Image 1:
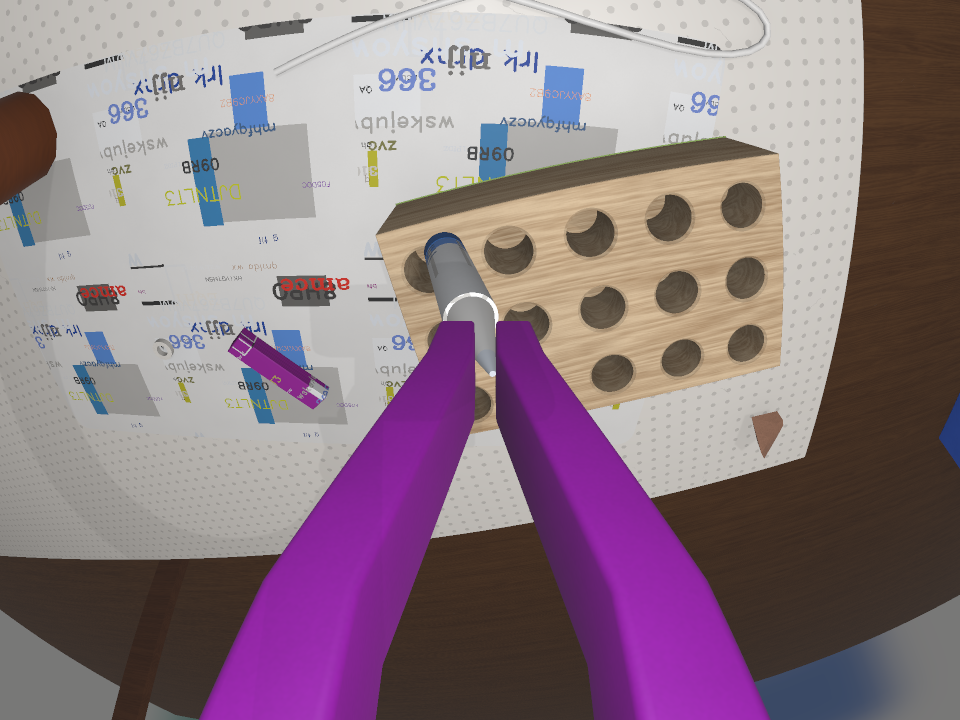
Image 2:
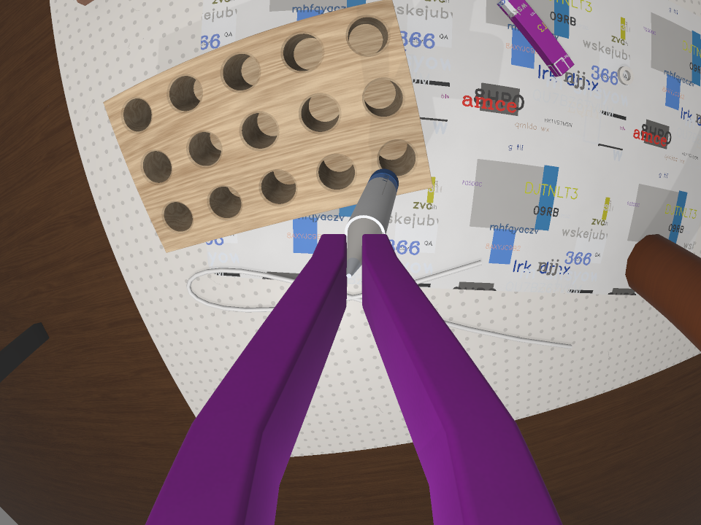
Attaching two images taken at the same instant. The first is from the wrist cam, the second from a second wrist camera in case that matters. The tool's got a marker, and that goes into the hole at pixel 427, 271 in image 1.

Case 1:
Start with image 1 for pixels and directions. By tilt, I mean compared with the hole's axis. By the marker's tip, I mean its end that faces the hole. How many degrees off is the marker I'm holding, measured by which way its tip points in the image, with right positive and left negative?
-10.3°
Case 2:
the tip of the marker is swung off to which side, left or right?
left
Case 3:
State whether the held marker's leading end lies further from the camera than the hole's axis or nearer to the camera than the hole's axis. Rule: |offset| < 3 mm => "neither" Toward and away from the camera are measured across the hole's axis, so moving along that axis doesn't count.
nearer
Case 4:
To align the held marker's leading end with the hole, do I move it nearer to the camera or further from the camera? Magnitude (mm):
14.0 mm further
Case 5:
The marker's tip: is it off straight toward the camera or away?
Away, by 3.3°.
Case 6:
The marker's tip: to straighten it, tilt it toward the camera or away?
Toward, by 3.3°.
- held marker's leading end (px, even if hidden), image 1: (443, 250)
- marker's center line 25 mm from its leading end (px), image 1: (451, 269)
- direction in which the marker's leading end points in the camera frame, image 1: [-0.18, -0.48, 0.86]
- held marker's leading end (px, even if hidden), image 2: (384, 182)
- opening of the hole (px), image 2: (397, 159)
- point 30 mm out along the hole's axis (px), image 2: (403, 173)
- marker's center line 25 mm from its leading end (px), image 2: (378, 196)
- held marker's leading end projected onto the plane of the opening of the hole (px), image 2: (383, 178)
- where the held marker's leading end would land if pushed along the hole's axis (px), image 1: (445, 245)
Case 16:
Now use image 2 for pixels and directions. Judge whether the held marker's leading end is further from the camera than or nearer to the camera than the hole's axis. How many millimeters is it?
8.9 mm further
